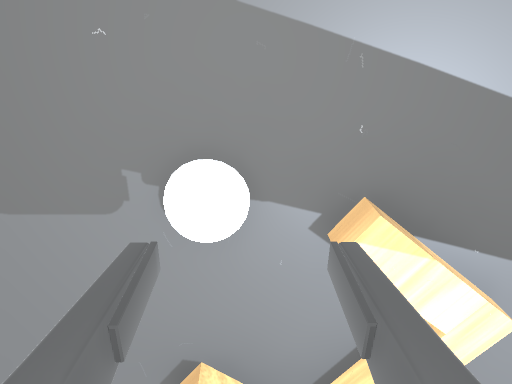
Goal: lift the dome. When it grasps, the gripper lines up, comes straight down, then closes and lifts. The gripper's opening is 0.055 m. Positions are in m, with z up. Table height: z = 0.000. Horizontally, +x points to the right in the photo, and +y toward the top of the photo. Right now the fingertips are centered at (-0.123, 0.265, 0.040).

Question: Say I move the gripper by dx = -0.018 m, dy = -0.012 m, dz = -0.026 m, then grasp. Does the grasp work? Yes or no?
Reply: No

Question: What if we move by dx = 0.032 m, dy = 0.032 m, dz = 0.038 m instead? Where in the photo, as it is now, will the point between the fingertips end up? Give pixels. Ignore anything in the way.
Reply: (415, 219)

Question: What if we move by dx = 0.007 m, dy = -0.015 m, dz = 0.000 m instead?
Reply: (266, 290)

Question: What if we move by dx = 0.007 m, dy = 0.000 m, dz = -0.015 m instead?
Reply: (263, 231)

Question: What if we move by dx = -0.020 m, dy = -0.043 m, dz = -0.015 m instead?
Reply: (199, 322)

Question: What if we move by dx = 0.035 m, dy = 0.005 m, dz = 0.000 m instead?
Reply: (353, 239)
